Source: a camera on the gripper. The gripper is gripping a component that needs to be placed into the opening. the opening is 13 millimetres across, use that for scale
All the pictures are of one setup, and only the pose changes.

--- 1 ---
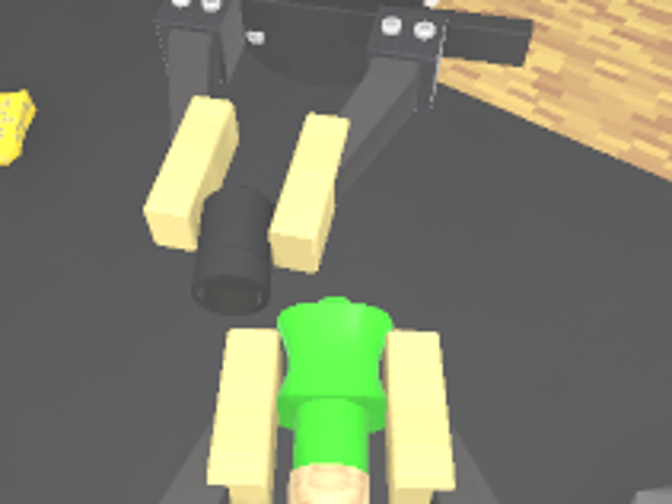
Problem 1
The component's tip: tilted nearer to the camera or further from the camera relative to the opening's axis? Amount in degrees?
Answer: further, 1 deg
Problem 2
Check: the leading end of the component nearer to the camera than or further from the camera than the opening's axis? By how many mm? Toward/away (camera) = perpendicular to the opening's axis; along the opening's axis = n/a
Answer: further, 0.7 mm
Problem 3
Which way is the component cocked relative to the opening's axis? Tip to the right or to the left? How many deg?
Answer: right, 1 deg
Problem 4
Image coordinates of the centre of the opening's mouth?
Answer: (230, 296)
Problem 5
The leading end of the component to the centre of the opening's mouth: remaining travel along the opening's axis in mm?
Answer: 0.2 mm

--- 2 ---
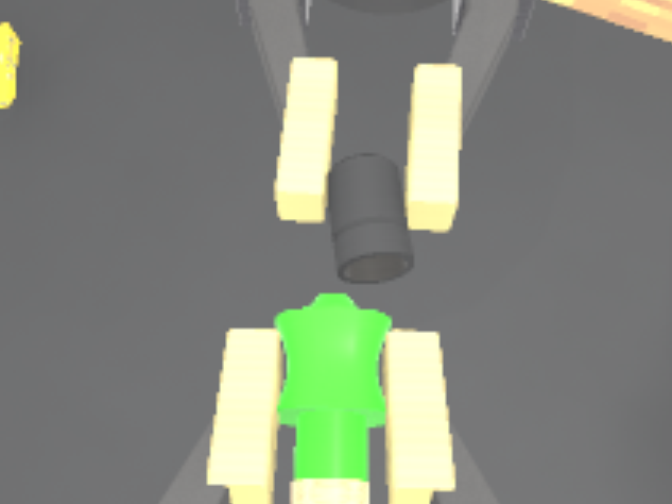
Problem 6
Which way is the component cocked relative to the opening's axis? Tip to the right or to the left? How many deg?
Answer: right, 8 deg
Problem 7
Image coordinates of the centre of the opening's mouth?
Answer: (375, 268)
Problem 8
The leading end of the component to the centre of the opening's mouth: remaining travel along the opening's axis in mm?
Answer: 5.8 mm

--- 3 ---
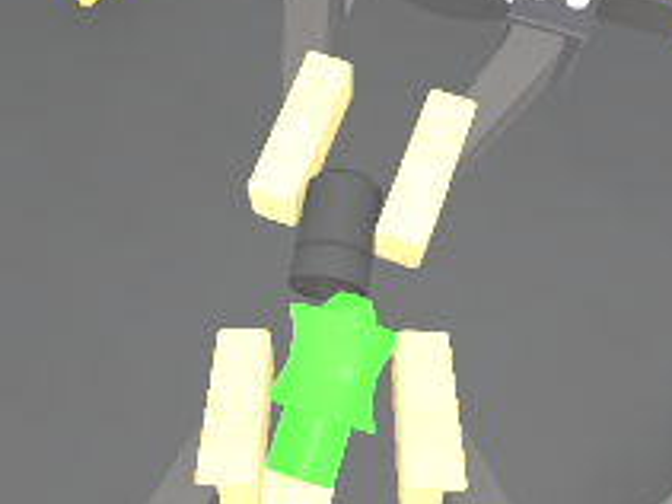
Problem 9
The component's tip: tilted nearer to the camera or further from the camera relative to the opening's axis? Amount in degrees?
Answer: nearer, 8 deg
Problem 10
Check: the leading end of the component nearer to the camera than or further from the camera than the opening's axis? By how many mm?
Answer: nearer, 0.2 mm
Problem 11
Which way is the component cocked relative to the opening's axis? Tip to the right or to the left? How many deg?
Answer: right, 8 deg
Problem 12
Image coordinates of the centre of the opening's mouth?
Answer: (327, 289)
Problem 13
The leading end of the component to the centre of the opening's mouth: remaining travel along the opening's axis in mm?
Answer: 0.8 mm
